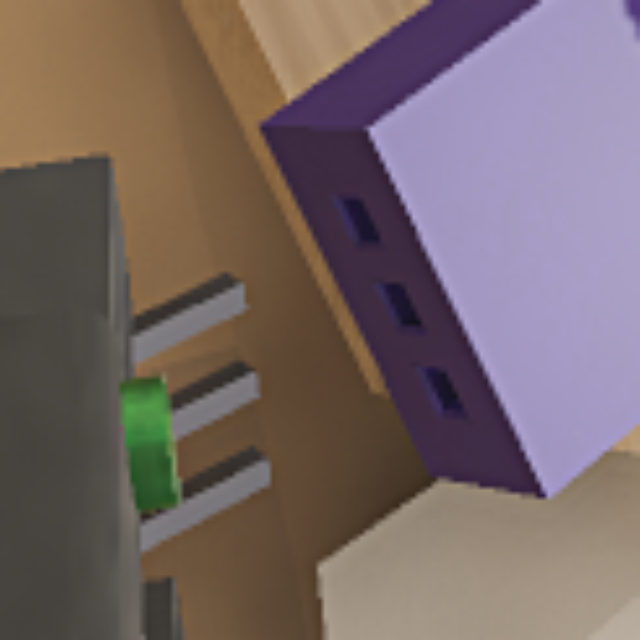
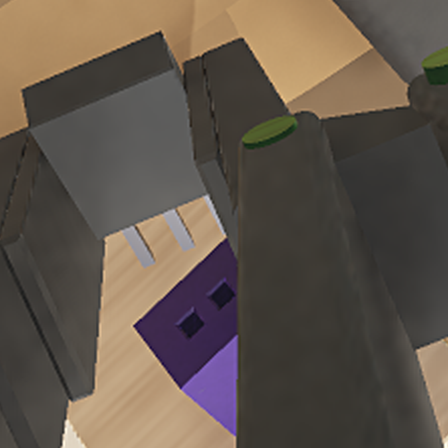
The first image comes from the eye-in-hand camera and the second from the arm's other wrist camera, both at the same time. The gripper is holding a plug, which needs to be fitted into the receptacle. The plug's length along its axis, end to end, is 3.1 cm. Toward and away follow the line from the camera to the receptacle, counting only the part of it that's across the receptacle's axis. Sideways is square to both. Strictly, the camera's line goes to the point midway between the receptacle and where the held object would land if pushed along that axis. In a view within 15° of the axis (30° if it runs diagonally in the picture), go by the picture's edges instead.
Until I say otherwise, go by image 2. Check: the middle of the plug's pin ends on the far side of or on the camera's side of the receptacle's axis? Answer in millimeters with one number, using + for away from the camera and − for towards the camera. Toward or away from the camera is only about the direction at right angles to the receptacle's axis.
2.1

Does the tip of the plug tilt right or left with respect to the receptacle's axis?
left

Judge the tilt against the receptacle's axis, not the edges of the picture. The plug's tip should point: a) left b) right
b

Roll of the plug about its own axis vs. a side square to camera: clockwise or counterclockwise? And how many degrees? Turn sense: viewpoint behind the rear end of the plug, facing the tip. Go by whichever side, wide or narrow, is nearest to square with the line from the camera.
clockwise, 10 degrees

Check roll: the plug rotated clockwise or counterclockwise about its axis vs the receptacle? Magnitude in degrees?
clockwise, 19 degrees

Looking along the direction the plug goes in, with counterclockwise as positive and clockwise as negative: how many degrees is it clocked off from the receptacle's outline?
-19°
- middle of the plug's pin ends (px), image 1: (249, 378)
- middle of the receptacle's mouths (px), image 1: (399, 308)
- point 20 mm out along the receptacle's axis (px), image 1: (107, 534)
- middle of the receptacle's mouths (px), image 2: (221, 294)
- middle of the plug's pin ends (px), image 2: (187, 244)
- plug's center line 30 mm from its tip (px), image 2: (97, 81)
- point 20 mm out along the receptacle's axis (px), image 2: (144, 216)
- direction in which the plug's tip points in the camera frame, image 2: [0.34, 0.71, 0.62]
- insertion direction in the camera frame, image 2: [0.47, 0.60, 0.65]
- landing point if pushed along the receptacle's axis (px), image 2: (219, 276)
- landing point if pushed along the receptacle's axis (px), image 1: (369, 286)
